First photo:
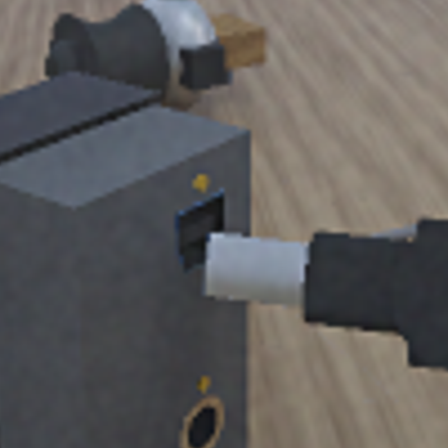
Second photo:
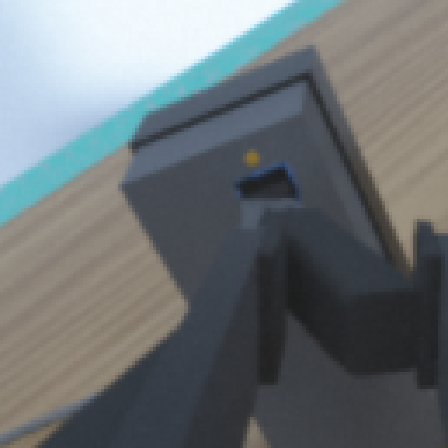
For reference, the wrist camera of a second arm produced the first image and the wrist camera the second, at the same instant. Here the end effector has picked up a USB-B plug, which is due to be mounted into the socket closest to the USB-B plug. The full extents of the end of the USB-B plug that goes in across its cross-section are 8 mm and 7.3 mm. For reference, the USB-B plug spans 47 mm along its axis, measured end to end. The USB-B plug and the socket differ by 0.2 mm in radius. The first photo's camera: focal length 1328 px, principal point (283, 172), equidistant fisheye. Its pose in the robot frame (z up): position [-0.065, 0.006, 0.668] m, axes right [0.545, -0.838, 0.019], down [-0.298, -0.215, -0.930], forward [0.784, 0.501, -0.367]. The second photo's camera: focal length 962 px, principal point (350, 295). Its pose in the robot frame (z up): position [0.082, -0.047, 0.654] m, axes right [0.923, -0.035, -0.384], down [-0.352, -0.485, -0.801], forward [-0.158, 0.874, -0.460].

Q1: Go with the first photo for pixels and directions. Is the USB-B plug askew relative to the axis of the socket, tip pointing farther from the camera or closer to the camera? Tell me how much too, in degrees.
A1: Closer, 21°

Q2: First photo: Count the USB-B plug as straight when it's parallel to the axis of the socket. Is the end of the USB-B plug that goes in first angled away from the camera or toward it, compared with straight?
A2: toward

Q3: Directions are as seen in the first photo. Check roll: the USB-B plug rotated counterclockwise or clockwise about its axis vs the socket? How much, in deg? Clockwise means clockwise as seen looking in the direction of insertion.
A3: Clockwise, 28°
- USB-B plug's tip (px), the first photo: (212, 265)
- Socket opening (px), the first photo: (200, 233)
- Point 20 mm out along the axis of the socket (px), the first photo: (340, 279)
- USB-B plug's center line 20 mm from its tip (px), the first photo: (379, 285)
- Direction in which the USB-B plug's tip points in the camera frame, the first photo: [-0.98, -0.11, 0.18]
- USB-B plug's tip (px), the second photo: (265, 221)
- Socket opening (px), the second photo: (270, 195)
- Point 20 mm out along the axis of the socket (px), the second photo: (258, 254)
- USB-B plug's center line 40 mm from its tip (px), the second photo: (363, 312)
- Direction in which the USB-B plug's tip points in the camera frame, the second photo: [-0.37, -0.34, 0.87]
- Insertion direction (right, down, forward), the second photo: [0.01, -0.50, 0.87]
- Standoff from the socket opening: 3.1 mm
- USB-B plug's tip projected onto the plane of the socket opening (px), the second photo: (267, 213)
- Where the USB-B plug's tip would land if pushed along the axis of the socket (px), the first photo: (191, 258)

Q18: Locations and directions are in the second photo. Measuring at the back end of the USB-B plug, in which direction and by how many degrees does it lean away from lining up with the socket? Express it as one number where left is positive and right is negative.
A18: -20°

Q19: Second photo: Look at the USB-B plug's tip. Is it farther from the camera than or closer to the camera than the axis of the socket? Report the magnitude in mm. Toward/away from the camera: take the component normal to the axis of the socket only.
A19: Farther, 3.2 mm

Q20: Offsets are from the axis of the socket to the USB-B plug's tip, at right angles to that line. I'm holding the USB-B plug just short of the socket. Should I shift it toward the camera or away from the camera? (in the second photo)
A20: I should shift it toward the camera.
